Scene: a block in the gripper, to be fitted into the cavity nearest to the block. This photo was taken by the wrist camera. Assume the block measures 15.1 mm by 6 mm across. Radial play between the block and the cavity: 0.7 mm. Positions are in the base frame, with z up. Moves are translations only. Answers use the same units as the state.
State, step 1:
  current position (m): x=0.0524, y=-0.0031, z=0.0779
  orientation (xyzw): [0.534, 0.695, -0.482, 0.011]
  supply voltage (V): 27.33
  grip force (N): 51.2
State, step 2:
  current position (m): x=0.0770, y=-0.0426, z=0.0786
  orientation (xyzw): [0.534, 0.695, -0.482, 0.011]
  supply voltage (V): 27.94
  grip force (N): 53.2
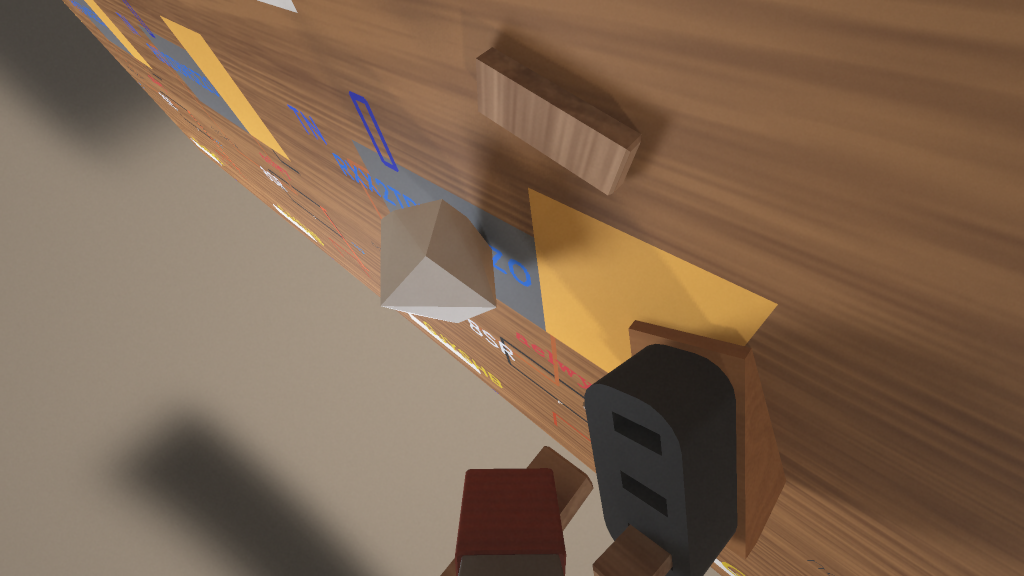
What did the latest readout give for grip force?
53.2 N

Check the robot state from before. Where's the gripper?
x=0.0770, y=-0.0426, z=0.0786

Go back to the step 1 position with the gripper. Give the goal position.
x=0.0524, y=-0.0031, z=0.0779
